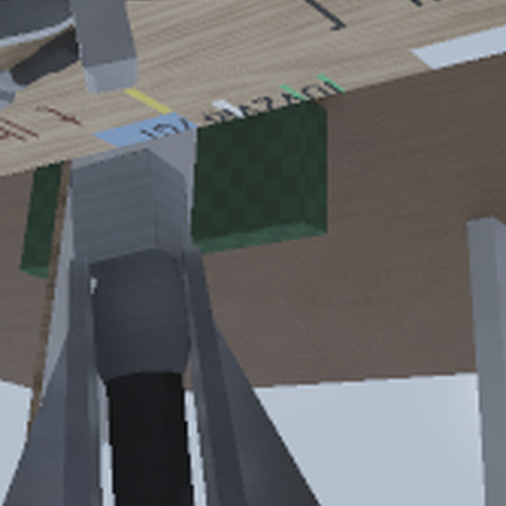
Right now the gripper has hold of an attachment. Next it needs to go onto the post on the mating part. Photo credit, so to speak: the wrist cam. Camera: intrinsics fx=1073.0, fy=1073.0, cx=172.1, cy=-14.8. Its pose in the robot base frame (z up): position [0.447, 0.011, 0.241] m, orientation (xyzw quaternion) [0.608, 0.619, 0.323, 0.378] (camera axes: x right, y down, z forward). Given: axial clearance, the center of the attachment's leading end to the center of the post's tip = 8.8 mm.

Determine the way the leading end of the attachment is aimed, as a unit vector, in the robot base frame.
[0.02, -0.17, -0.98]
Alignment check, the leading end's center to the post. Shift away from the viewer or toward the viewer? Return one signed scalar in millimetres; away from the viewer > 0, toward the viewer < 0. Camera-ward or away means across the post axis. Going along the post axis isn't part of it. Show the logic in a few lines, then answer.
Leading end at (128, 172), post at (113, 82)
Gap along the axis ≈ 8.8 mm
Pushed straight on, it lands at (116, 118)
Its miss has a component of 35.6 px away from the viewer
Scale that way ≈ 2.91 px/mm
Offset = 35.6 / 2.91 = 12.2 mm
=> -12.2
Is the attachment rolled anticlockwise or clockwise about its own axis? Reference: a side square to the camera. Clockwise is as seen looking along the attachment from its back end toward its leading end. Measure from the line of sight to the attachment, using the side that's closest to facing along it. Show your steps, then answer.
Across its leading end, its midline runs from (89, 183) to (168, 161)
Square to the camera, that would run from (83, 176) to (172, 168)
So it's rolled about 26° anticlockwise
=> anticlockwise
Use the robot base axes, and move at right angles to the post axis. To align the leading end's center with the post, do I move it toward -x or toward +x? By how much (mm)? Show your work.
Move to the right ≈ 0.6 mm, along [-0.02, 0.96, -0.29]
Move away from the viewer ≈ -12.2 mm, along [1.00, 0.02, 0.00]
x: 0.6 × -0.02 + -12.2 × 1.0 = -12.2 mm
=> -x, 12.2 mm
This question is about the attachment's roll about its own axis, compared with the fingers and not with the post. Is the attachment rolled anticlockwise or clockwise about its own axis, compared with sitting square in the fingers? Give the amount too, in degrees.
anticlockwise, 26°
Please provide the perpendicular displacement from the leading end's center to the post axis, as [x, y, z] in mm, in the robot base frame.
[-12.2, 0.4, -0.1]
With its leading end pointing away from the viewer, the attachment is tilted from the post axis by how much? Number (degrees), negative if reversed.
1
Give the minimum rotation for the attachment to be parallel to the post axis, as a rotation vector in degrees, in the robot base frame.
[-7, 1, 0]
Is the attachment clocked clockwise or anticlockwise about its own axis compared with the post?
anticlockwise
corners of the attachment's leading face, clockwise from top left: (67, 169), (148, 146), (187, 175), (110, 195)
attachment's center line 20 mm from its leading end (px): (139, 310)
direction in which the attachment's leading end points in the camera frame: [-0.10, -0.84, 0.53]
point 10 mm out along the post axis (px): (127, 147)
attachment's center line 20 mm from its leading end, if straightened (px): (156, 308)
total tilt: 7°
